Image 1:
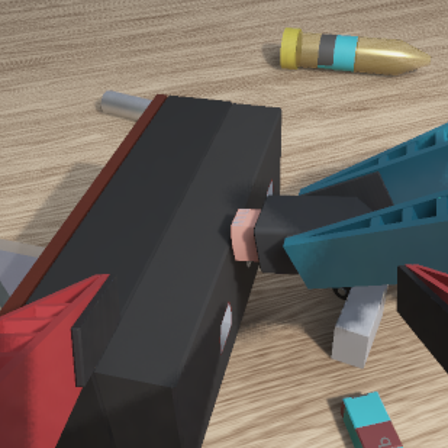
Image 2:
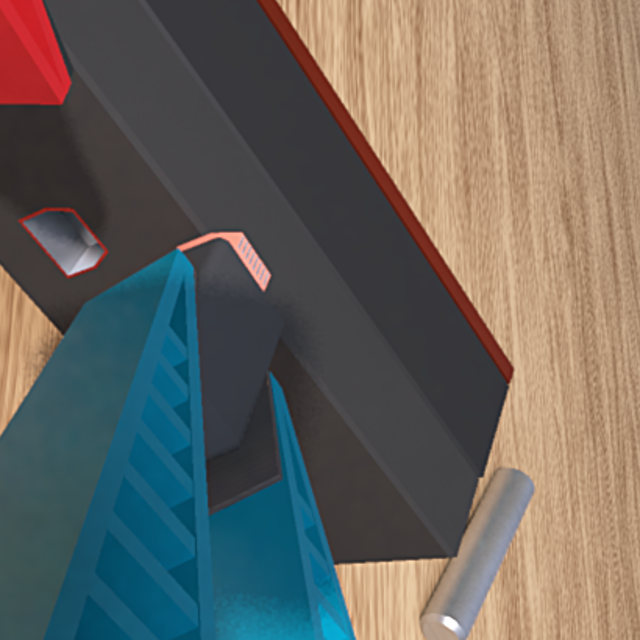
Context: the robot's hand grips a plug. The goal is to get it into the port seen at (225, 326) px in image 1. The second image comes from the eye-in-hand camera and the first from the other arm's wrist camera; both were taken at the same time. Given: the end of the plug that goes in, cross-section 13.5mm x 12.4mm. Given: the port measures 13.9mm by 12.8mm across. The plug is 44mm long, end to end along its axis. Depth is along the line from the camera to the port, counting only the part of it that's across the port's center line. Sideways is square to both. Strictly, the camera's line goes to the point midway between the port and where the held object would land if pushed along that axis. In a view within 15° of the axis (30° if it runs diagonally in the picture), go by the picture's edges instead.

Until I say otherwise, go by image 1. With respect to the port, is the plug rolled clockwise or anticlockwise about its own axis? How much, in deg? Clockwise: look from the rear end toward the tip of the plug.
Clockwise, 2°

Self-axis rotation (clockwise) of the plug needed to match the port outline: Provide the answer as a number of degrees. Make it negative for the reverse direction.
-2

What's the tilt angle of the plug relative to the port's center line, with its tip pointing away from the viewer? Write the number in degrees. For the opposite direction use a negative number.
7

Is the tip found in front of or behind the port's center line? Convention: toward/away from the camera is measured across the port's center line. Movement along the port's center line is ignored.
In front

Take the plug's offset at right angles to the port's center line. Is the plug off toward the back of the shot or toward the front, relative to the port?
Toward the front

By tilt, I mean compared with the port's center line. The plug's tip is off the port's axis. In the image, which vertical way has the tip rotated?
Down

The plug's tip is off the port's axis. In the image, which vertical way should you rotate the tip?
Up
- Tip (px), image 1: [237, 232]
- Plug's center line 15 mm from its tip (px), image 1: [281, 234]
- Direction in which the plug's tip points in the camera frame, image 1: [-0.95, -0.03, 0.30]
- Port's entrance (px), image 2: [66, 240]
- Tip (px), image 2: [227, 264]
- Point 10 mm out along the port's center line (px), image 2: [41, 274]
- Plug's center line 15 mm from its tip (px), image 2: [202, 318]
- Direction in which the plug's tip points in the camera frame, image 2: [0.29, -0.64, 0.71]
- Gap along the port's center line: 0.11 cm
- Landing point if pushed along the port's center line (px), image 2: [229, 260]
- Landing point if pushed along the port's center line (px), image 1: [233, 232]
